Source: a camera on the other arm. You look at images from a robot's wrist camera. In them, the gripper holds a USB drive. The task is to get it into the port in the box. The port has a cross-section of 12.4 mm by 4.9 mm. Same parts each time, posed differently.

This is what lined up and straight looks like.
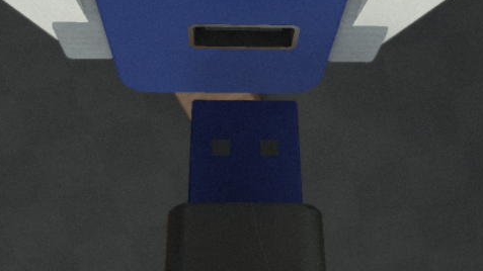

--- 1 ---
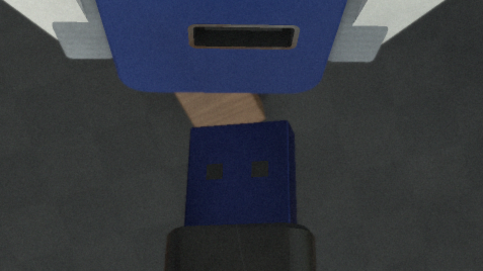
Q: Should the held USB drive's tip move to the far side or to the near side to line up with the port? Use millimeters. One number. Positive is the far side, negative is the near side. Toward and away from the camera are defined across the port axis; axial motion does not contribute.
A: -4

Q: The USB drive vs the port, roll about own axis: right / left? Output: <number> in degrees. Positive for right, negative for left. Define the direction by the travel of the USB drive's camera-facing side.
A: -16

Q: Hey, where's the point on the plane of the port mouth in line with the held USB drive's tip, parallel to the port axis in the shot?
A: (242, 51)

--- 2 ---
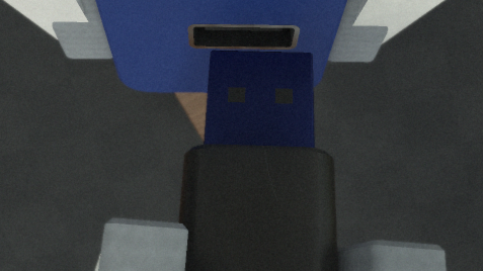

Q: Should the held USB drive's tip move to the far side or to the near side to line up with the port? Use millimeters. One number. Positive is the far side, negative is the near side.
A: 1

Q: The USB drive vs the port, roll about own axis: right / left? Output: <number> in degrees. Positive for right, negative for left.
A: -3

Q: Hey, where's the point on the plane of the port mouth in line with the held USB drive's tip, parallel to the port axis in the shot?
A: (260, 31)

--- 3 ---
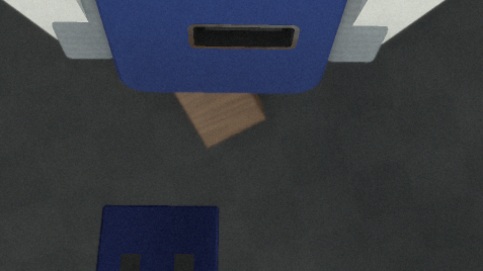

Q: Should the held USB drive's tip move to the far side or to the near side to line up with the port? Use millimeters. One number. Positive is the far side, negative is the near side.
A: 0

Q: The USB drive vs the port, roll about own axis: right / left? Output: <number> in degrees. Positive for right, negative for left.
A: 0

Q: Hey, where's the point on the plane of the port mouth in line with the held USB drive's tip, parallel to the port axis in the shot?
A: (172, 35)

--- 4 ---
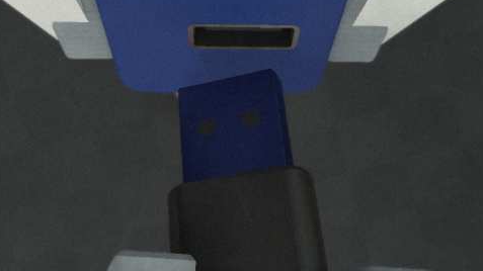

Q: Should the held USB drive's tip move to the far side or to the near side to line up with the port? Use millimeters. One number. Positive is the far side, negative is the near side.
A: -1

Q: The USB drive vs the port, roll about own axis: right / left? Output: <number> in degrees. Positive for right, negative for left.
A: -19

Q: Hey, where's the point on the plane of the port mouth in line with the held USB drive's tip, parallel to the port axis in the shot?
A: (230, 42)

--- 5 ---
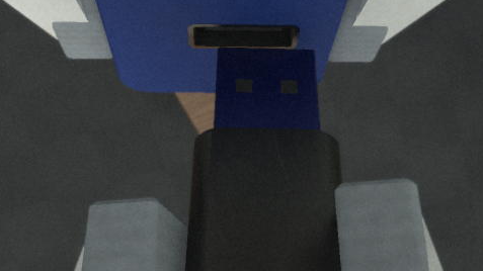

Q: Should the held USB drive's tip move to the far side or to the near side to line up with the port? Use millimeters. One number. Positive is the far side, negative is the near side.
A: -2

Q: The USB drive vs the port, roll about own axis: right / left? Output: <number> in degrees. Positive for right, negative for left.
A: -1

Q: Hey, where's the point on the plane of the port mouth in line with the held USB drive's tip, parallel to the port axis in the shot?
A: (265, 44)
